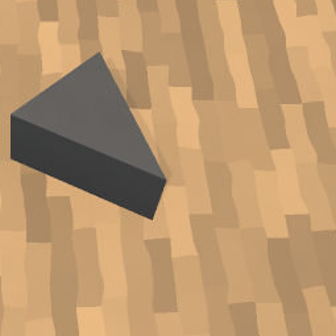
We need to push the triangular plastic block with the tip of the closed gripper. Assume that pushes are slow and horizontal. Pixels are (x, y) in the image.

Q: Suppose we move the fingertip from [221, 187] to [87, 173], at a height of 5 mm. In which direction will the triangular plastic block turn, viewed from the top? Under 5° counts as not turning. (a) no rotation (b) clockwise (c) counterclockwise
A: b

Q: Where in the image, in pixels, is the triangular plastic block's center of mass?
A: [87, 136]

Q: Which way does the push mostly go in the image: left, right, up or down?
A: left
